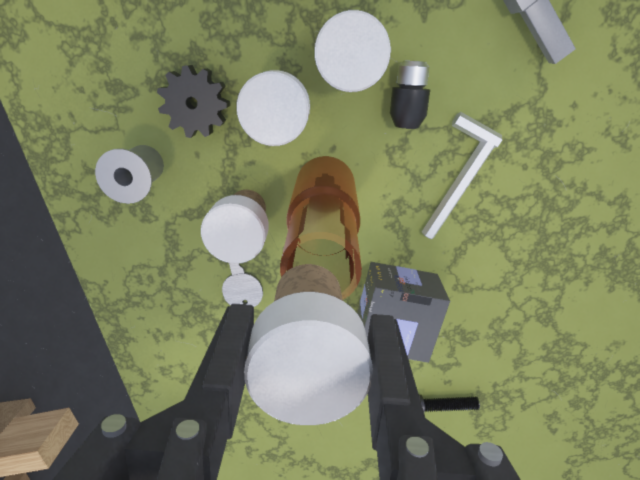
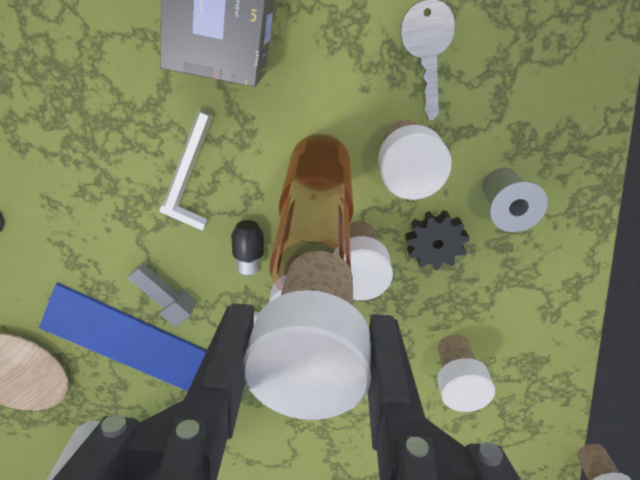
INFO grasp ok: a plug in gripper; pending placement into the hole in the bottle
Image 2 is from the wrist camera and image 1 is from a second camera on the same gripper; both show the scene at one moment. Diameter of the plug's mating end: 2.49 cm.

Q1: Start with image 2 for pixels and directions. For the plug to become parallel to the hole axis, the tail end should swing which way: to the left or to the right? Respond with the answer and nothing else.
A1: right

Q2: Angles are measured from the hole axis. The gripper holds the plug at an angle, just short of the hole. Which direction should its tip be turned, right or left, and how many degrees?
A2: Left, 3 degrees

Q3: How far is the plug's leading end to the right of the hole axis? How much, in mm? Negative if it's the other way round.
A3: 3.8

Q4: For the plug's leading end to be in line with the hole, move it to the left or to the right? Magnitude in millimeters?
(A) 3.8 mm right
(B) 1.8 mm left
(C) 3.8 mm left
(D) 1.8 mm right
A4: C

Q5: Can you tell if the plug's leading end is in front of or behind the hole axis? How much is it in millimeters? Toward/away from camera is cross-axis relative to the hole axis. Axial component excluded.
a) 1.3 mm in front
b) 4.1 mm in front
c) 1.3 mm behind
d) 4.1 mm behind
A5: b

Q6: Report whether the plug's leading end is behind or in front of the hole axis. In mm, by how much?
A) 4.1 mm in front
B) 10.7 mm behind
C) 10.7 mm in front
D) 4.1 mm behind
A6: A

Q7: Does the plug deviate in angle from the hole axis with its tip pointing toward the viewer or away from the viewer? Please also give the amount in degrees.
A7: toward, 1°
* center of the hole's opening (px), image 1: [320, 269]
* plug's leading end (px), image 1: [308, 293]
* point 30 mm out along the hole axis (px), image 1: [318, 311]
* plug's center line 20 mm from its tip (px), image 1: [308, 323]
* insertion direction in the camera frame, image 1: [0.03, -0.39, 0.92]
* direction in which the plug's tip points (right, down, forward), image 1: [-0.03, -0.38, 0.92]
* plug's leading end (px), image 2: [320, 278]
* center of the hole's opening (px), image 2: [310, 270]
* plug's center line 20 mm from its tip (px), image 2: [314, 314]
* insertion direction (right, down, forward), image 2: [0.03, -0.49, 0.87]
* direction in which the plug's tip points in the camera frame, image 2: [0.08, -0.50, 0.86]
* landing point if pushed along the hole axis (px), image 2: [321, 261]
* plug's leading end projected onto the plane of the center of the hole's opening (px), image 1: [309, 278]

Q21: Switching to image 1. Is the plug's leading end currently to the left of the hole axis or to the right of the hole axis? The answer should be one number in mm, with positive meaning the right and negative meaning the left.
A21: -3.8

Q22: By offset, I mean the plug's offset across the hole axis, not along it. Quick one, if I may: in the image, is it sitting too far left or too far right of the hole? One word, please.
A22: left
